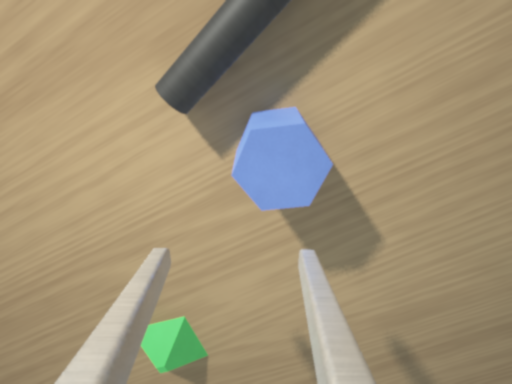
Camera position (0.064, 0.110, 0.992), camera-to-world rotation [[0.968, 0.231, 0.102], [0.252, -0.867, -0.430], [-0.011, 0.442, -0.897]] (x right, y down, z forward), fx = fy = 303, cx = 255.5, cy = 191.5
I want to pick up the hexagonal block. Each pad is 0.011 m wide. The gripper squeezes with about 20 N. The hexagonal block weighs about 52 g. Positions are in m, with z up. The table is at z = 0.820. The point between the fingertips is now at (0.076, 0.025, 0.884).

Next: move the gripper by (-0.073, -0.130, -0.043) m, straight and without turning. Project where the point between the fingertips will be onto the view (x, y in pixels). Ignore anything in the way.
(102, 336)

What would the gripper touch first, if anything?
Nothing
